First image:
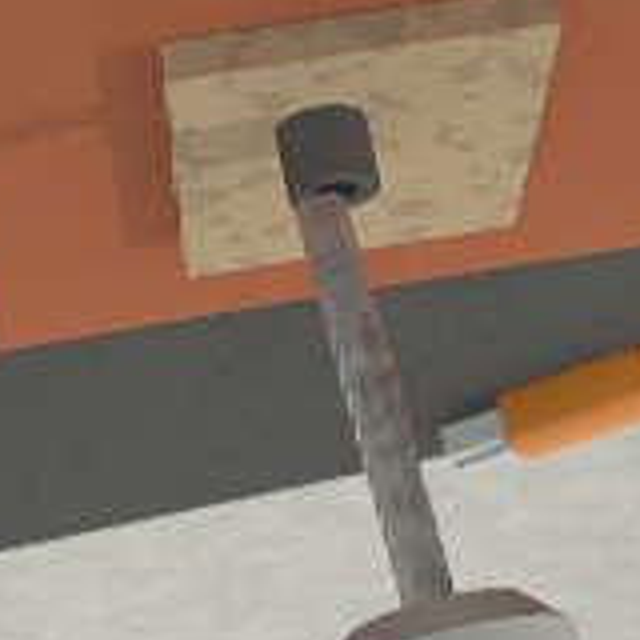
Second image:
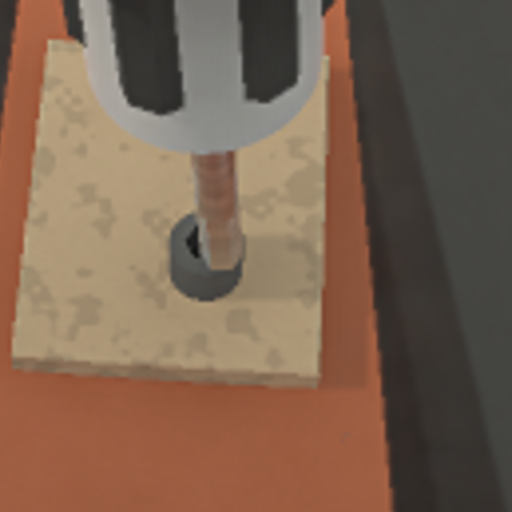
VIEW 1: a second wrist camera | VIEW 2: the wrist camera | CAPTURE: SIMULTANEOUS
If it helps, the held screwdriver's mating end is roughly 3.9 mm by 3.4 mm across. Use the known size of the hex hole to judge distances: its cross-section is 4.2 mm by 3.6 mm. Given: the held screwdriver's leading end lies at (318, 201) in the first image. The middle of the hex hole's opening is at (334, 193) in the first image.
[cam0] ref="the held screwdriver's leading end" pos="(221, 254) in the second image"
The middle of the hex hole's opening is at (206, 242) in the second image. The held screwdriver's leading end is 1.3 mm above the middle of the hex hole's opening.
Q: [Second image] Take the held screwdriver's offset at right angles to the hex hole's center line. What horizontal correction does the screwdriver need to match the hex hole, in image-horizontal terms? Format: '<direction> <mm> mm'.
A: left 1.5 mm
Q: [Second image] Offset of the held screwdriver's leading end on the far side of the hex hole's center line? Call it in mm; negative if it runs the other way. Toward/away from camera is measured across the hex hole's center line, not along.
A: -2.0
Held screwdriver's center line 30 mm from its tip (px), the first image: (424, 583)
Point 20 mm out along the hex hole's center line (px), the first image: (386, 442)
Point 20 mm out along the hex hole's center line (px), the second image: (211, 137)
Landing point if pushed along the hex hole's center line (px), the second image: (221, 261)
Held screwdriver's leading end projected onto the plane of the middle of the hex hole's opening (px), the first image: (315, 185)
